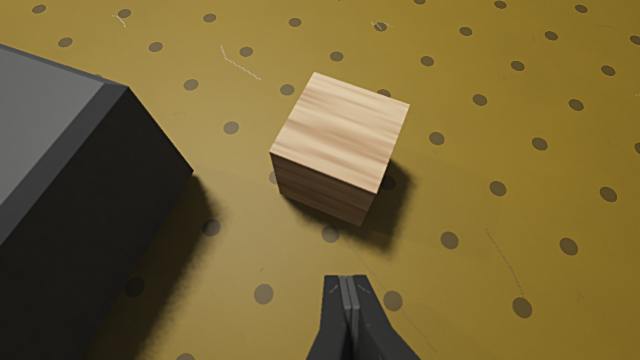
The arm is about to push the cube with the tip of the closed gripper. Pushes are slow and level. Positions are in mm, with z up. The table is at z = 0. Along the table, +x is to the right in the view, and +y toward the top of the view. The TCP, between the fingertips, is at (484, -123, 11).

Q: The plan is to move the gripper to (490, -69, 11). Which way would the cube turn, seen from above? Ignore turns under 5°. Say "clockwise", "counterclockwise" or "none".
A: counterclockwise
